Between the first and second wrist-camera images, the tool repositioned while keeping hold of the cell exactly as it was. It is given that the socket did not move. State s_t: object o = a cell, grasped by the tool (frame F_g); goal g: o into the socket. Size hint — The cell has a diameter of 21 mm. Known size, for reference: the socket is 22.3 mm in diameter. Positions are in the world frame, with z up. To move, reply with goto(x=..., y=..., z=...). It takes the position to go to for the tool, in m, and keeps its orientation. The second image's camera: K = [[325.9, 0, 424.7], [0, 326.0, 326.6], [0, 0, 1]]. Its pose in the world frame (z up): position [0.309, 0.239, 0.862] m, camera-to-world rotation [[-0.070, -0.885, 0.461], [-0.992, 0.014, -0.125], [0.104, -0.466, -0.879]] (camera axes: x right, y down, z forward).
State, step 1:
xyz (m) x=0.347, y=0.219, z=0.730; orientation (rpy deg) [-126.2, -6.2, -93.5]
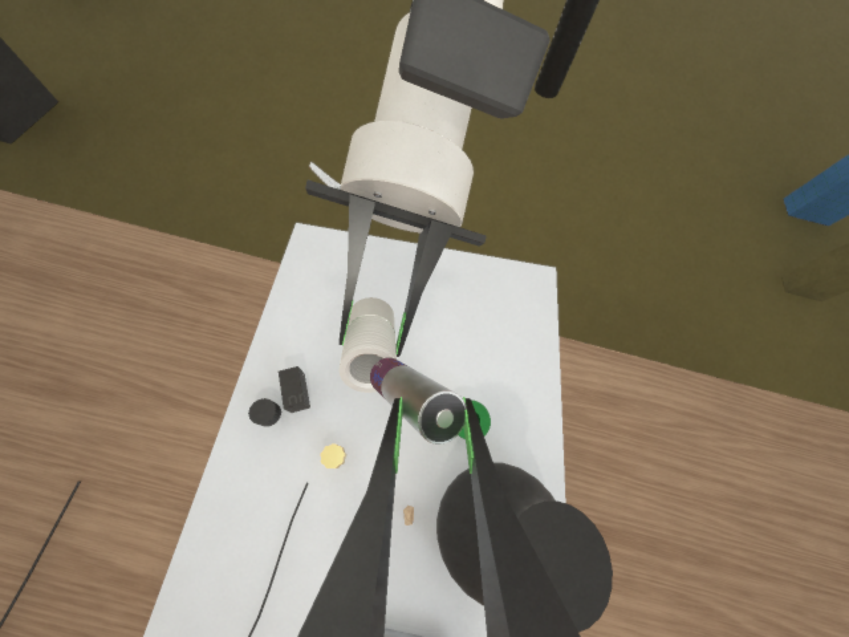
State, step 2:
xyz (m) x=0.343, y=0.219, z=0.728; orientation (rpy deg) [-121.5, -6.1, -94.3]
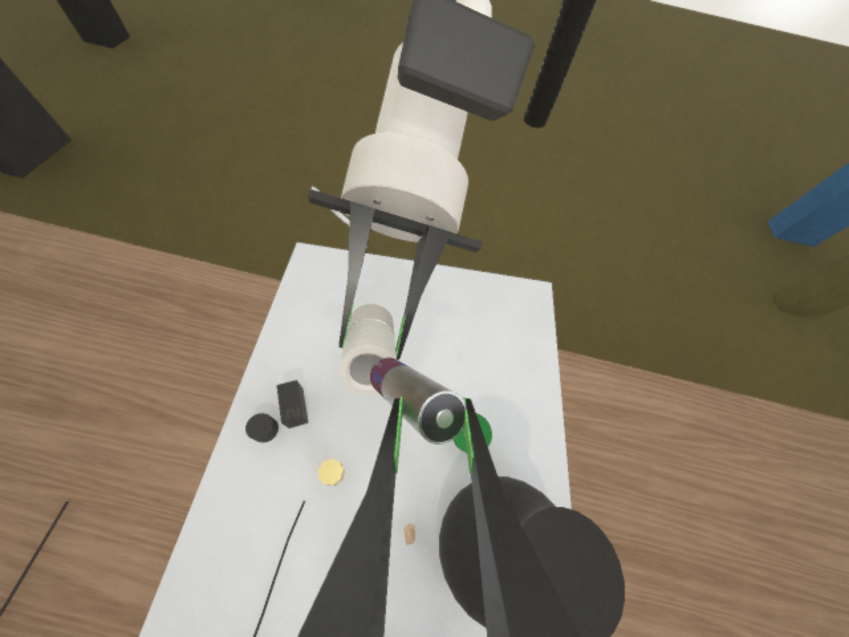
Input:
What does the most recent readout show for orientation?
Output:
[-121.5, -6.1, -94.3]
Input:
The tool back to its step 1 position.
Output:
goto(x=0.347, y=0.219, z=0.730)
